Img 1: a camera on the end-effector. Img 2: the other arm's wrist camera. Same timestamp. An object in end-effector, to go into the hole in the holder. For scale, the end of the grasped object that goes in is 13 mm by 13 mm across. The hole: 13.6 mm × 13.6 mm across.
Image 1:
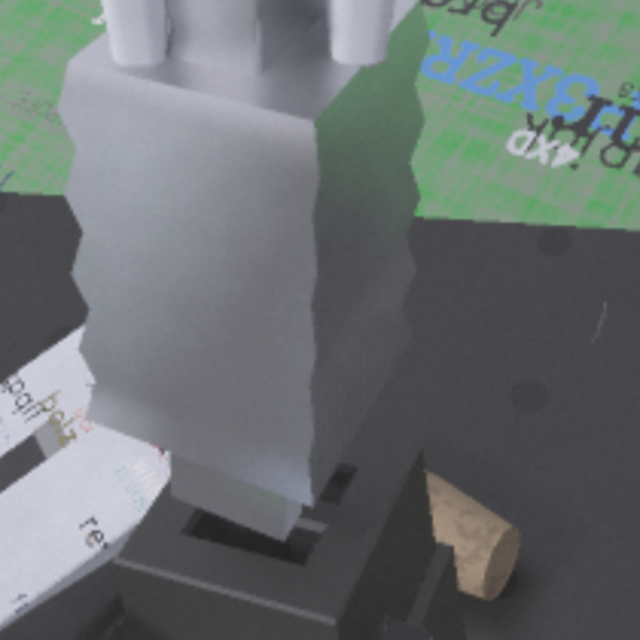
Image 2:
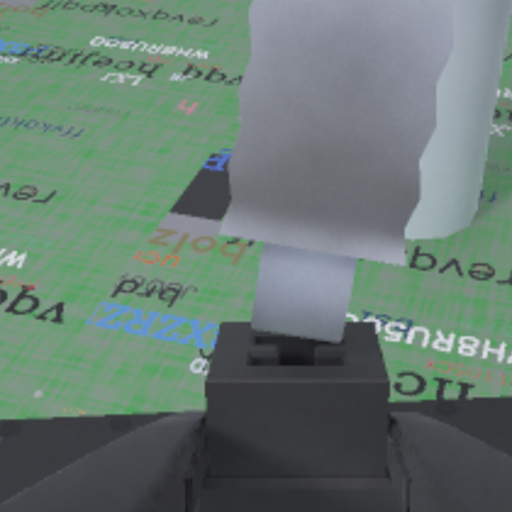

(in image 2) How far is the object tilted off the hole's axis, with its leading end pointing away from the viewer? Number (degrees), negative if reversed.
0

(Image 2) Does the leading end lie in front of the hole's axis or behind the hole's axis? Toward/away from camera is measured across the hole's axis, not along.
In front

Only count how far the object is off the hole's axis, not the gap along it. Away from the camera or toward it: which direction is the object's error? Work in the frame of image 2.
Toward the camera.

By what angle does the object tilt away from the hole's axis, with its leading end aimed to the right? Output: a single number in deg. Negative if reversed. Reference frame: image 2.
-10

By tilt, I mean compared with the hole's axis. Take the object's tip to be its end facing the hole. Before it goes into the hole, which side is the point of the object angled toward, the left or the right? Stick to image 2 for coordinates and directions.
It's angled toward the left.

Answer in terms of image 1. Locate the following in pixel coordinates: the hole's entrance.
[270, 499]

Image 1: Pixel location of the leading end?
[254, 478]

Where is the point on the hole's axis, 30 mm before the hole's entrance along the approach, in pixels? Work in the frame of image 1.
[223, 270]

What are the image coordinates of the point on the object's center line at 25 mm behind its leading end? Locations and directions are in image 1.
[253, 291]

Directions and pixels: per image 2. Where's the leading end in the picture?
[296, 322]

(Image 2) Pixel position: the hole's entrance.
[297, 348]

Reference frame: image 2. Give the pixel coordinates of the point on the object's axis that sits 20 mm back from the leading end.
[320, 188]

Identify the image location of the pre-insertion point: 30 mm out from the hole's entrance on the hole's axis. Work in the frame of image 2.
[297, 145]

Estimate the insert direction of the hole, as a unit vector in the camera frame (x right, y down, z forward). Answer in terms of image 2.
[0.00, 0.93, 0.38]

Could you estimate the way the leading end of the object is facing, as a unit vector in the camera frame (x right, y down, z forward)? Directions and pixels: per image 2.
[-0.17, 0.92, 0.37]

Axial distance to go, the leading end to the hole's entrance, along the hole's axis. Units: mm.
5 mm

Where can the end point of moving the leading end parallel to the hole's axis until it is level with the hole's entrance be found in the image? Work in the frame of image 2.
[296, 352]

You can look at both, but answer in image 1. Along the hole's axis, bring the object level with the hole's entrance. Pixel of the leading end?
[261, 512]

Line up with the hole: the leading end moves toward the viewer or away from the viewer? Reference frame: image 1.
Away

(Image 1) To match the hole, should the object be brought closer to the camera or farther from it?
Farther
